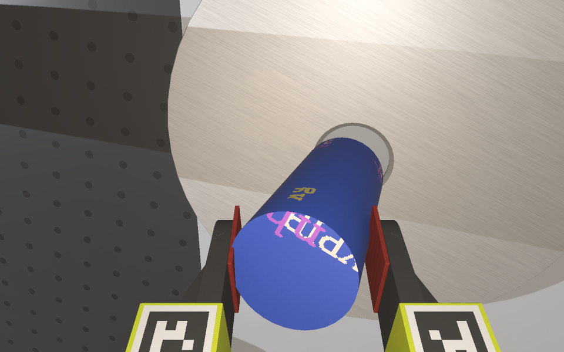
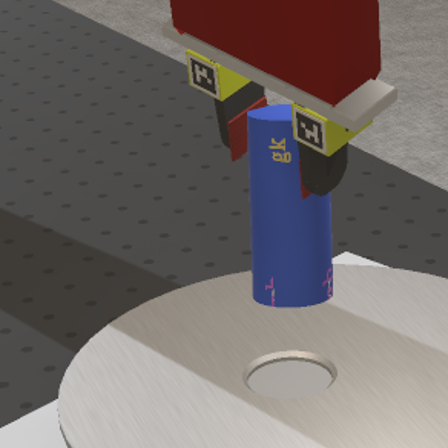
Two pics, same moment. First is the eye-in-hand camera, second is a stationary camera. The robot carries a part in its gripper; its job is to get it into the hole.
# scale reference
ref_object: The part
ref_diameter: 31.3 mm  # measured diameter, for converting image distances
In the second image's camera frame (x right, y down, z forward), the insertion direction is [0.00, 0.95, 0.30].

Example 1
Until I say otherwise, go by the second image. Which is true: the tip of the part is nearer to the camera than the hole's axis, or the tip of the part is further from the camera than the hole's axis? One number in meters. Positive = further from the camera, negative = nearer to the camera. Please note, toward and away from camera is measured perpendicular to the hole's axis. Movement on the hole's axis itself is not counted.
0.007
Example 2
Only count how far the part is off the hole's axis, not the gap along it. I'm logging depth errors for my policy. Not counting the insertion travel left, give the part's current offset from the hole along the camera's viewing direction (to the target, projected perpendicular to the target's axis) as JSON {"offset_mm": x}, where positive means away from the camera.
{"offset_mm": 7}
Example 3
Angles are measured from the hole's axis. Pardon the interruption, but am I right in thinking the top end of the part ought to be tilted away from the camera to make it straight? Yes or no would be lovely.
No
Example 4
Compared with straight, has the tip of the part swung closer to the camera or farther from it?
closer
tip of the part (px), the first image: [342, 176]
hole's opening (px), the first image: [352, 161]
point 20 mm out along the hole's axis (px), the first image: [350, 180]
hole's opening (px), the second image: [289, 374]
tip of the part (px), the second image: [293, 295]
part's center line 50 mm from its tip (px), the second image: [289, 169]
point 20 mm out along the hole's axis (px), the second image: [288, 328]
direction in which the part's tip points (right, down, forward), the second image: [0.02, 0.99, 0.15]
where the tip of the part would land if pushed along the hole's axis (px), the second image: [294, 365]
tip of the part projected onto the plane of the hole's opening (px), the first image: [346, 147]
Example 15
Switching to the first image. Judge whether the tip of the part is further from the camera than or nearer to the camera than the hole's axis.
nearer
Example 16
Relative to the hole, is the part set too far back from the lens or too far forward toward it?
Too far forward toward the lens, 6 mm.
